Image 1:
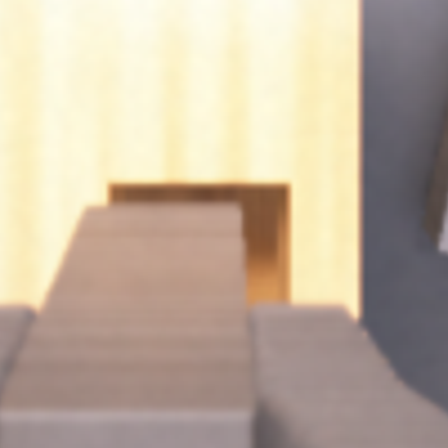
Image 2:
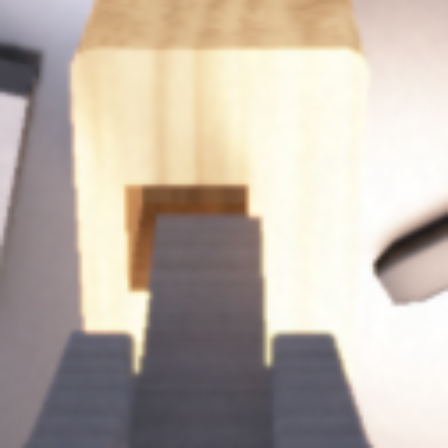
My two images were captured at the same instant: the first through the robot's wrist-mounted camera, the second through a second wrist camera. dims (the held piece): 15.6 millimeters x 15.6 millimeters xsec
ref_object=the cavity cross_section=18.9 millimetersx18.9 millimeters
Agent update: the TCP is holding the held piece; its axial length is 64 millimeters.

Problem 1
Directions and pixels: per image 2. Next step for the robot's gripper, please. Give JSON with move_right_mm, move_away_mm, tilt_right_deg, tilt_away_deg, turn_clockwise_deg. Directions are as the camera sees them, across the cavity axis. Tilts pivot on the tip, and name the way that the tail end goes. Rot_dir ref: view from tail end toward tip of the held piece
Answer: {"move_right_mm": -3.7, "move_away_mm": -0.1, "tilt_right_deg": 0, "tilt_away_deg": 0, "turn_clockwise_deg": 0}
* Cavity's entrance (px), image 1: (199, 273)
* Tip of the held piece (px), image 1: (162, 282)
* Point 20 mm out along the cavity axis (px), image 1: (198, 325)
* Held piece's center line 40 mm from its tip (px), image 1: (143, 411)
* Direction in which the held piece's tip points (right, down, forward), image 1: [0.00, 0.00, 1.00]
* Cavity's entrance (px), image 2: (187, 240)
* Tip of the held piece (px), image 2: (210, 259)
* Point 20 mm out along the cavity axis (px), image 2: (181, 310)
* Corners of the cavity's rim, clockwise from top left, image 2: (123, 184), (249, 185), (248, 293), (127, 293)
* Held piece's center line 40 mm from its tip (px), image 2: (204, 425)
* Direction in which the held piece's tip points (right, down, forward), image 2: [0.00, -0.42, 0.91]
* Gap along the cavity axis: 5.3 mm
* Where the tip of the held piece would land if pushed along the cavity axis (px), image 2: (211, 242)
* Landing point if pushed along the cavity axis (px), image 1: (163, 269)
